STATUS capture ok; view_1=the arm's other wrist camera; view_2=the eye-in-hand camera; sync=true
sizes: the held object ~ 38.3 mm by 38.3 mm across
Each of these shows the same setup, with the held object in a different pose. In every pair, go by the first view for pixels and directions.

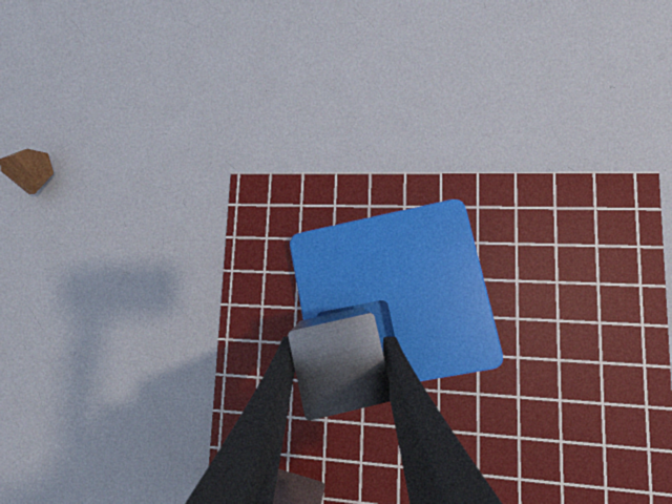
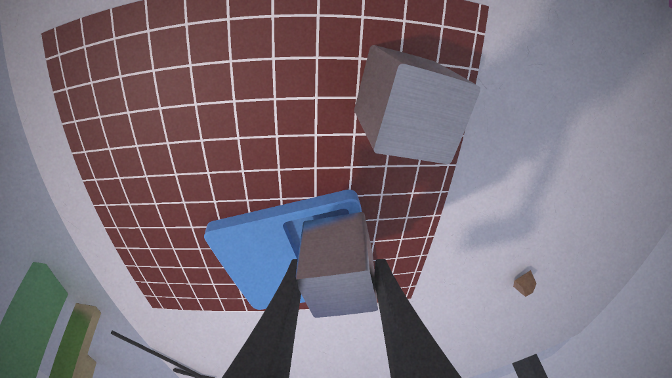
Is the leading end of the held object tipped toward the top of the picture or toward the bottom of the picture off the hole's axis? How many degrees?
0.9 degrees up

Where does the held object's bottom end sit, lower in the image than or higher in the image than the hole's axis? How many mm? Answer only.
2.3 mm lower

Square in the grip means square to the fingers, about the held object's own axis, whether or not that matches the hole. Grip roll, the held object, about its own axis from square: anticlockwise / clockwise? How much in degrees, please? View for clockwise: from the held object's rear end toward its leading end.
12.5 degrees anticlockwise

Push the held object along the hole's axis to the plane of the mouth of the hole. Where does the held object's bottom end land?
(339, 346)

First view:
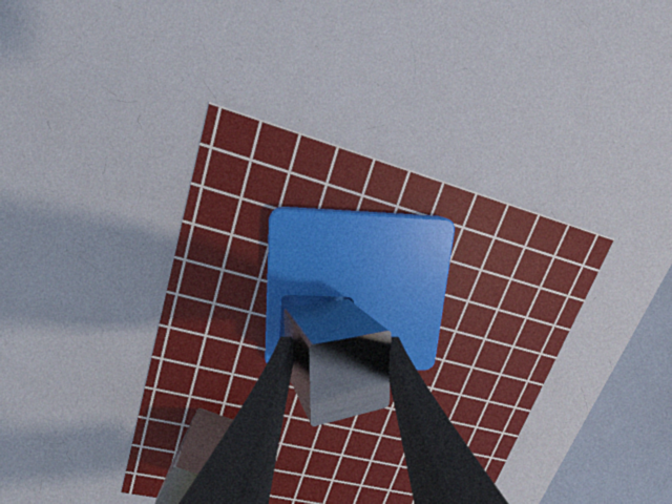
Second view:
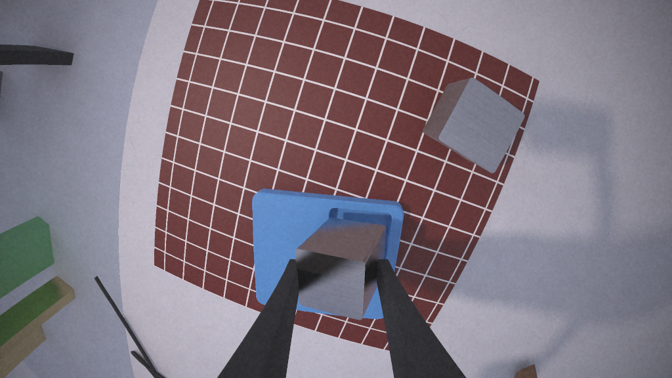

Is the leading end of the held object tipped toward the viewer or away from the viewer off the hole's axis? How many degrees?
0.9 degrees away

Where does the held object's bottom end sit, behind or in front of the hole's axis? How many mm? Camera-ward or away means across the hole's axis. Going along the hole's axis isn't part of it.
1.3 mm in front

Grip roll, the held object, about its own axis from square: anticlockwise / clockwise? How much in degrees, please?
0.2 degrees anticlockwise

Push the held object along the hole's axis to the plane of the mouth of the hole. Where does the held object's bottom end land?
(317, 327)

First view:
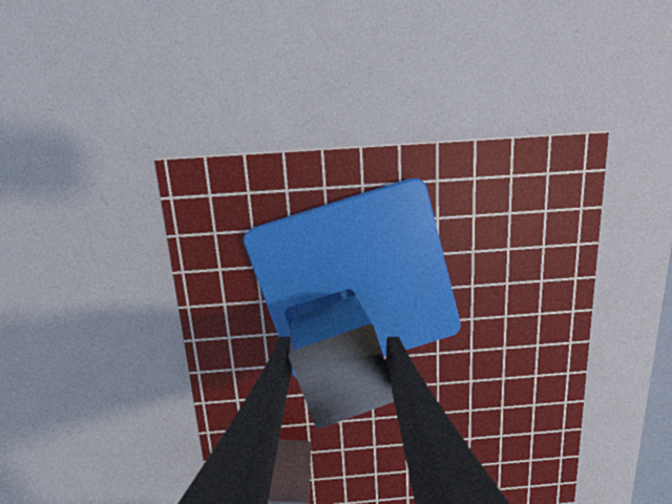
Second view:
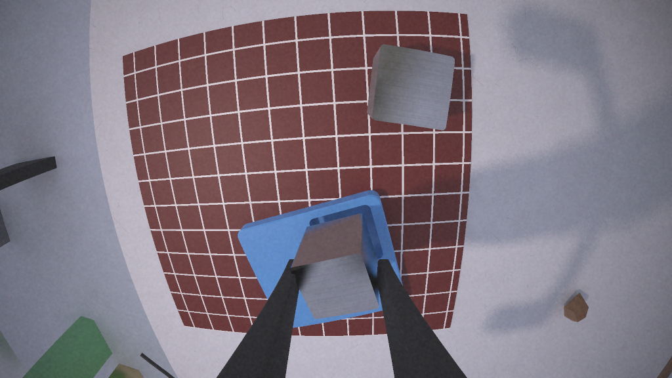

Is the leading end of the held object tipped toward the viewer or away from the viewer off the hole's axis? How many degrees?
3.4 degrees away

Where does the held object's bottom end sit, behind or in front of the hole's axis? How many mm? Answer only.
0.2 mm behind

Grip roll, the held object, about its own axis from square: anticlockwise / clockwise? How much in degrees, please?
18.3 degrees anticlockwise

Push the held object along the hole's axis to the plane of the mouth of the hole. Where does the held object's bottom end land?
(333, 331)
